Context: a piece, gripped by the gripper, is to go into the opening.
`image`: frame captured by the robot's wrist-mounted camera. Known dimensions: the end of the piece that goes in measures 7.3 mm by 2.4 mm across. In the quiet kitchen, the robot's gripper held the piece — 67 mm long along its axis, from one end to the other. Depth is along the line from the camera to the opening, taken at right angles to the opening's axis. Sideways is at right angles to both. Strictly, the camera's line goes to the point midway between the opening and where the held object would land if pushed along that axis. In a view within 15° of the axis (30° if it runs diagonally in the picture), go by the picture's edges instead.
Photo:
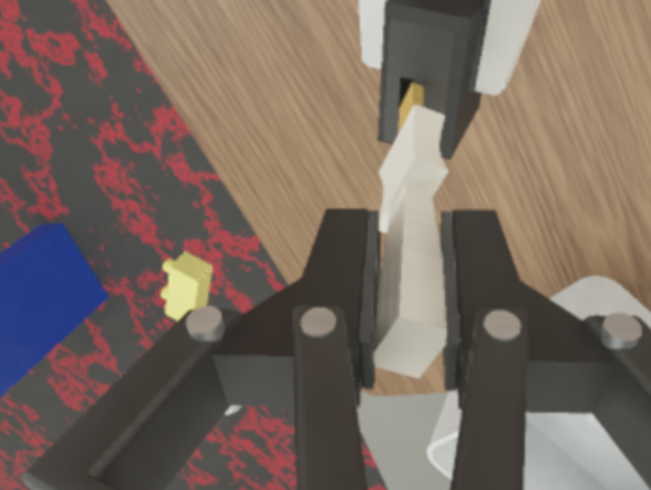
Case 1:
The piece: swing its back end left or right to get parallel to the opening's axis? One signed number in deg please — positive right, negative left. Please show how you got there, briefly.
Leading end at (410, 97)
50 mm back along its center line: (410, 259)
If it were straight, that would be at (308, 236)
The difference has a component of 94.1 px right
At about 6.12 px/mm, that's 94.1 / 6.12 = 15.4 mm
Its back end leans asin(15.4 / 50) = 18° that way, so its leading end points left
=> -18
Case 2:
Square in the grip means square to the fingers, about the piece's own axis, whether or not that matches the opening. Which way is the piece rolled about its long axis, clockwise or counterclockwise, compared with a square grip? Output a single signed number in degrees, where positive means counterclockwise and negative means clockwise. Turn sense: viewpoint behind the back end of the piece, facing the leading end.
-24
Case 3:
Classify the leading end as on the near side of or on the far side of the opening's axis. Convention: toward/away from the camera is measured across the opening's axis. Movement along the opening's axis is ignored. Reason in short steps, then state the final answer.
Leading end at (410, 97), opening at (405, 94)
Gap along the axis ≈ 0.8 mm
Pushed straight in, it lands at (412, 95)
Its miss has a component of 3.1 px to the near side
Scale that way ≈ 3.74 px/mm
Offset = 3.1 / 3.74 = 0.8 mm
=> Near side
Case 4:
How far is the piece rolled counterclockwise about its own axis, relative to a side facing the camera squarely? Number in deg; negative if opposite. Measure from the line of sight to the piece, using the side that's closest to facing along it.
-24
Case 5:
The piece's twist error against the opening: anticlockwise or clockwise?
The twist error is clockwise.
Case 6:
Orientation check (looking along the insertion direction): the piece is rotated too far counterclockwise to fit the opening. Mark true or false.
False
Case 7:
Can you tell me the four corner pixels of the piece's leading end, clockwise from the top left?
(412, 81), (422, 85), (409, 111), (399, 108)
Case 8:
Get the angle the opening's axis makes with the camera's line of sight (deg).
34
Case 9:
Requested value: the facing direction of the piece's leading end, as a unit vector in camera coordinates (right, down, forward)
[0.04, -0.64, 0.77]
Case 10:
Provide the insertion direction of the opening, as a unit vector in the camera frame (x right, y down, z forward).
[0.38, -0.57, 0.73]
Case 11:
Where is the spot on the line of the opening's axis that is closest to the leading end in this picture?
(404, 96)
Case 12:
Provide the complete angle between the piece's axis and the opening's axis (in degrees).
20
